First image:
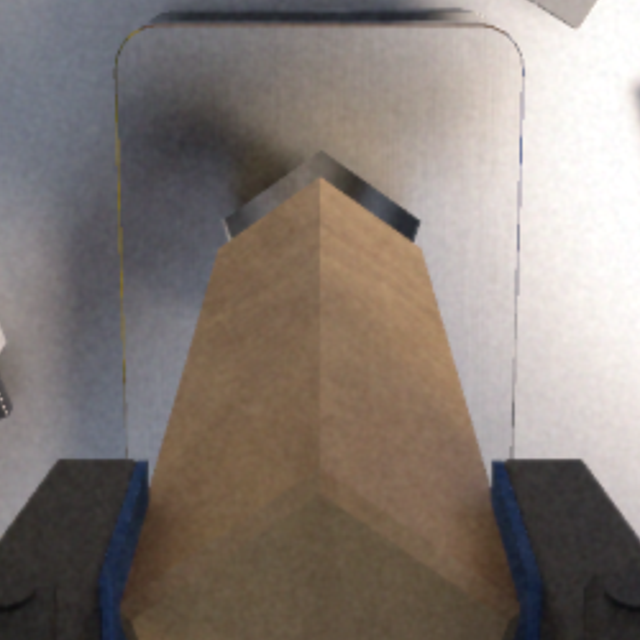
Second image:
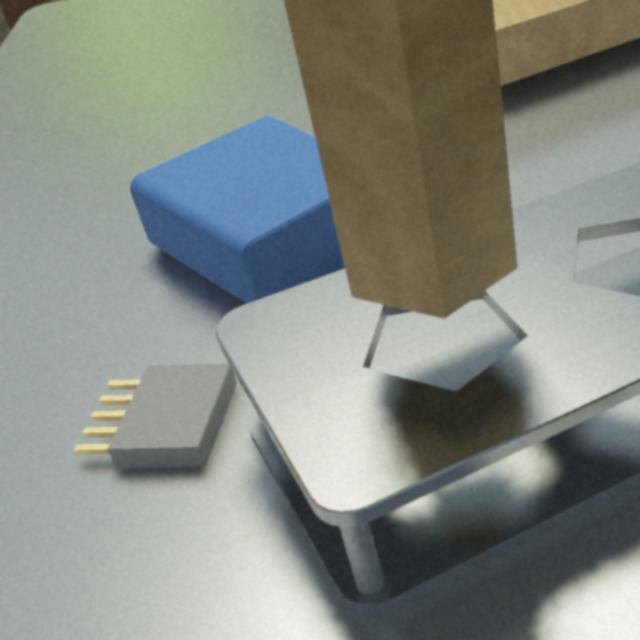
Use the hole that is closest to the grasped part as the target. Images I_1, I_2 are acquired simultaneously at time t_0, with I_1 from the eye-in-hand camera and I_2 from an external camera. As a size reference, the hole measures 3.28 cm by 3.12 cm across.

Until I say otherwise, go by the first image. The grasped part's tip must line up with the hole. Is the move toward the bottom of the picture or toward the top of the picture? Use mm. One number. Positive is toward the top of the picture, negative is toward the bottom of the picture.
0.0

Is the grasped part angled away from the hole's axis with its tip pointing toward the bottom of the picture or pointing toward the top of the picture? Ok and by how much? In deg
0 degrees

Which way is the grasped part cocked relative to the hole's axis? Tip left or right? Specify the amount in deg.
0 degrees

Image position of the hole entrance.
x=321, y=252

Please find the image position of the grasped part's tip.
x=320, y=278

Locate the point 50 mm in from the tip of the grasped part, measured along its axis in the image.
x=320, y=395

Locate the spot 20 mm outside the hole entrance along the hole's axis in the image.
x=321, y=286

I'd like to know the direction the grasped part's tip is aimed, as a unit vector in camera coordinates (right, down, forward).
[0.00, -0.19, 0.98]

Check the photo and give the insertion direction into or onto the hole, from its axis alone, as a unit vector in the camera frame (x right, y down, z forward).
[0.00, -0.19, 0.98]

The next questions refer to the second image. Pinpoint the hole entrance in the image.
x=442, y=334

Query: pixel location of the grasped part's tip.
x=433, y=272

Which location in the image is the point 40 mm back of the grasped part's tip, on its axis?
x=401, y=74

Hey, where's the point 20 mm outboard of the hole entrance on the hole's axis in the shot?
x=429, y=252

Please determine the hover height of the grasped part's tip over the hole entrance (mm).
15.5 mm

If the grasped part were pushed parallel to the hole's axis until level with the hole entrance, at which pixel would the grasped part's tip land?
x=443, y=335

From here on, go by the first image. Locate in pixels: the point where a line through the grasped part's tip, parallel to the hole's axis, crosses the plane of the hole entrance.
x=320, y=252
